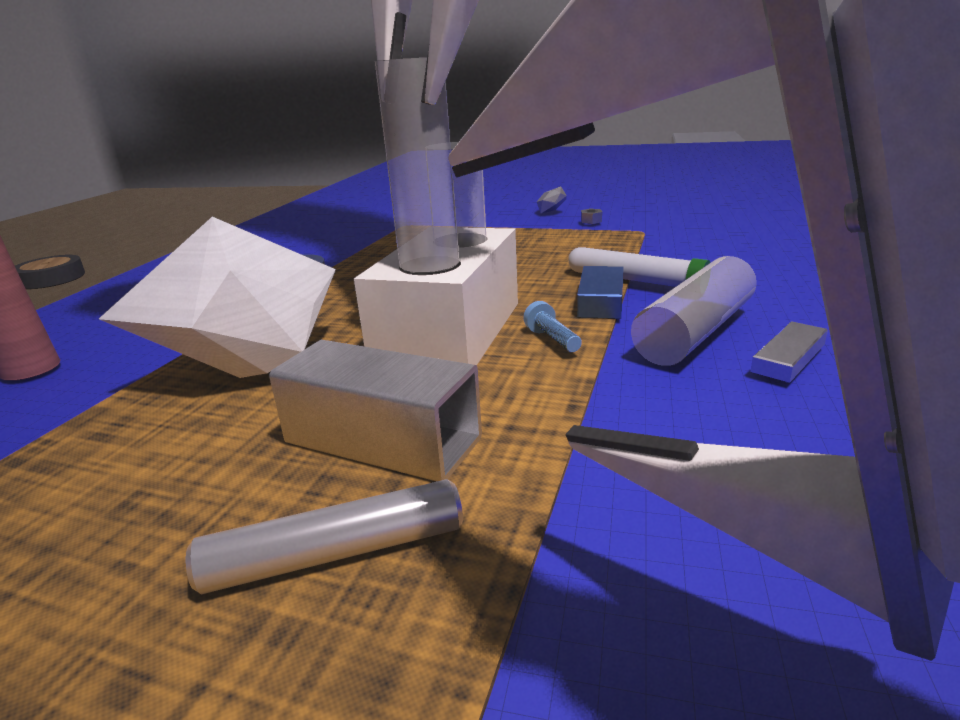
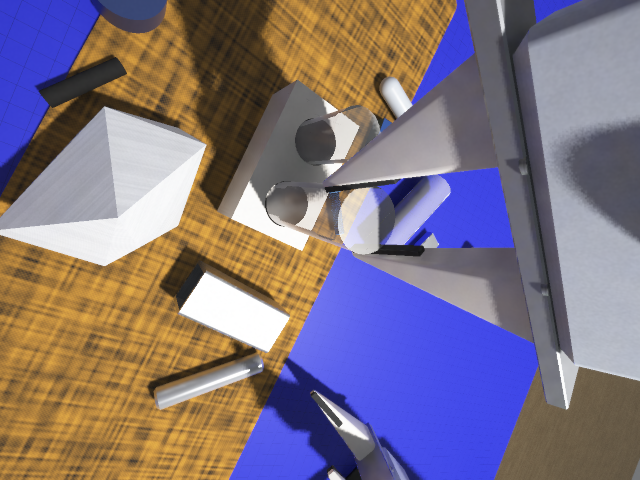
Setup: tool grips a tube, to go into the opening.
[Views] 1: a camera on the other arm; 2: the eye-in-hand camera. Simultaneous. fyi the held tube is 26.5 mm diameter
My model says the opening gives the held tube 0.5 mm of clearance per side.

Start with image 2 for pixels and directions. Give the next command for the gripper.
It's lined up and straight, so slide it straight in.
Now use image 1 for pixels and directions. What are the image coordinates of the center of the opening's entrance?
(430, 265)
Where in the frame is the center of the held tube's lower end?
(429, 264)
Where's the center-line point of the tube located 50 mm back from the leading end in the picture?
(417, 146)
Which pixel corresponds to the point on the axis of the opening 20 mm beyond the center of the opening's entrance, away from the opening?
(425, 220)
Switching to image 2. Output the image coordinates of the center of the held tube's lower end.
(287, 203)
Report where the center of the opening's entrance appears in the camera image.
(287, 204)
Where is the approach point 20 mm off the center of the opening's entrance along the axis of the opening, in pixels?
(300, 207)
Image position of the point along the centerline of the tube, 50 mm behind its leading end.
(327, 212)
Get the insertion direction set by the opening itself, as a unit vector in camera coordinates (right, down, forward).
[-0.46, -0.17, 0.87]
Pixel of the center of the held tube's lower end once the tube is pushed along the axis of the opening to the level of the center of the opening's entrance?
(286, 203)
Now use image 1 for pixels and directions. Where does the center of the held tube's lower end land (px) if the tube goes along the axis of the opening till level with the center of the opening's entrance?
(429, 265)
